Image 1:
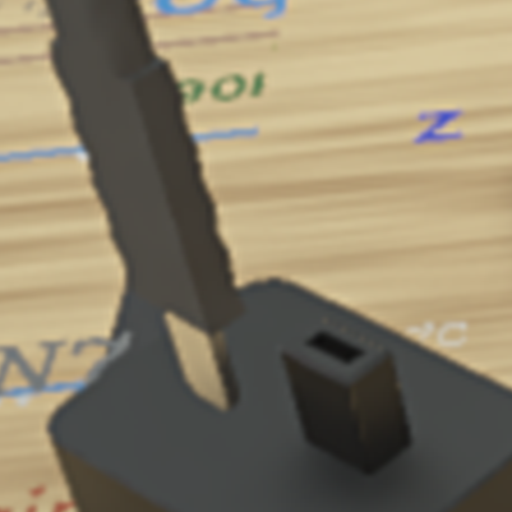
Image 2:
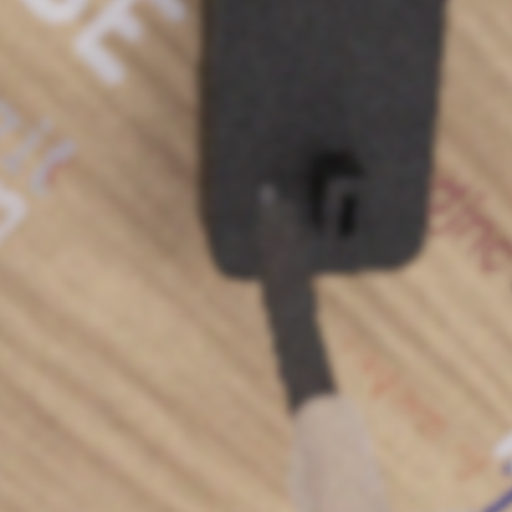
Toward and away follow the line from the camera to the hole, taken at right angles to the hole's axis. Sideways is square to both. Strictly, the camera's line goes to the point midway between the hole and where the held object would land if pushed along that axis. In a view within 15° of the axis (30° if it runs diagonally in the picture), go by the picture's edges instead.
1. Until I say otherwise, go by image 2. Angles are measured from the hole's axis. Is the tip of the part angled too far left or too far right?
Too far right
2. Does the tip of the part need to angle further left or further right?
Further left
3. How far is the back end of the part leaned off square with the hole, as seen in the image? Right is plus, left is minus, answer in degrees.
-4°
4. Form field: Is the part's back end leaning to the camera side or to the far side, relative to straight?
The back end leans 2° to the far side.
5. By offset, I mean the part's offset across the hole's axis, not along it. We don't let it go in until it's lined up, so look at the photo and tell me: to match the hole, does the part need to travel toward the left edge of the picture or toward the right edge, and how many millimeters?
Toward the right edge, 7.5 mm
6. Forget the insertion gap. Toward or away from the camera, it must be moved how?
Away from the camera
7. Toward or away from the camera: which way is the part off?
Toward the camera
